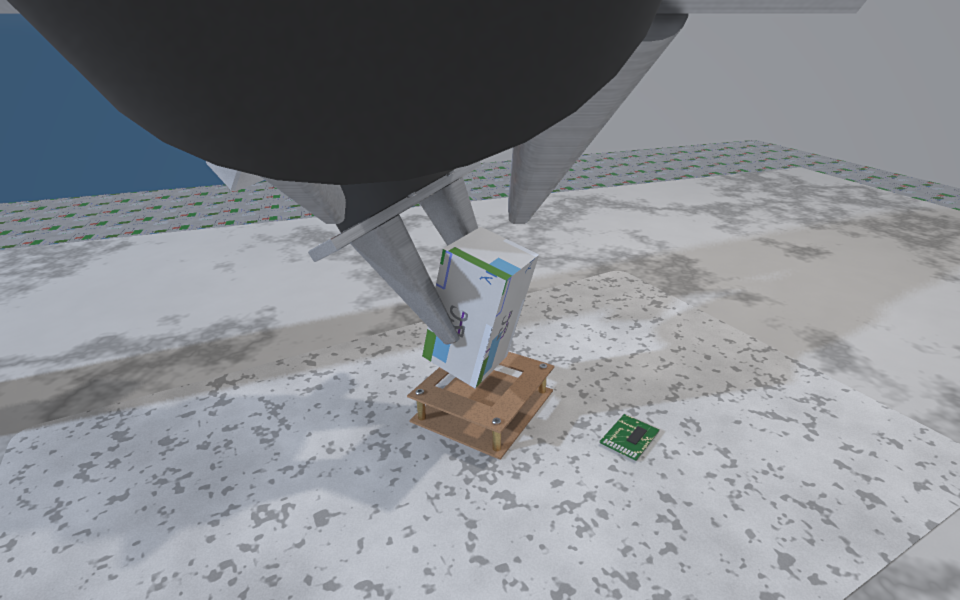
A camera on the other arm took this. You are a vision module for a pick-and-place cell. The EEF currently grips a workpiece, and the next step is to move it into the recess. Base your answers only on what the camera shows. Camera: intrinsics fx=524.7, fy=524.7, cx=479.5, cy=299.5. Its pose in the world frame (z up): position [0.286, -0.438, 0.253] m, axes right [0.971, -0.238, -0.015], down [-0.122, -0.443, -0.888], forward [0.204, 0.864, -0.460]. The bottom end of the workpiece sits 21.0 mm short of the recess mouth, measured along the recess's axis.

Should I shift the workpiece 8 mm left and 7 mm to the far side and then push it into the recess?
No. That move goes the wrong way. Tilt the workpiece's back end 12° left and 8° to the far side, pivoting on its lower end. Move the workpiece 8 mm right and 7 mm to the far side. Then guide it straight in.
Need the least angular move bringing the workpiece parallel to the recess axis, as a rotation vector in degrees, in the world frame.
[-10, -11, 0]
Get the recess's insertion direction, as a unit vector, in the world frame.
[0.00, 0.00, -1.00]
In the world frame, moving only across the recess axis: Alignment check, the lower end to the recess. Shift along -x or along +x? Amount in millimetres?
10 mm +x
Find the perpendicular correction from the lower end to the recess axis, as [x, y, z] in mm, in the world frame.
[9.5, 5.1, 0.0]
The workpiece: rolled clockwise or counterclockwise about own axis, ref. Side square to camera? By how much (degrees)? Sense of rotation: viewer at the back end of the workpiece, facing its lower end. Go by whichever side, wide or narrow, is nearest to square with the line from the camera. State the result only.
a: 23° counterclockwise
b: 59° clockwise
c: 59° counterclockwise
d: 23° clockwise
d
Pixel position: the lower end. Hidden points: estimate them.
[465, 356]
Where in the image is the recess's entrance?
[479, 378]
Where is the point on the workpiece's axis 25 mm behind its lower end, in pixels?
[473, 323]
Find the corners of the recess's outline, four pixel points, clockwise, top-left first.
[433, 385], [469, 353], [524, 370], [491, 407]
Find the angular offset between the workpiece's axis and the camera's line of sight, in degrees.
49
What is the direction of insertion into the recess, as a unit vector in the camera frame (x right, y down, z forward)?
[0.01, 0.89, 0.46]
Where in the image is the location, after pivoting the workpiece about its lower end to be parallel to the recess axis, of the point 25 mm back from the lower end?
[464, 319]
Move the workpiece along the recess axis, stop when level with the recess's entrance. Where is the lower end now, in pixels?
[466, 385]
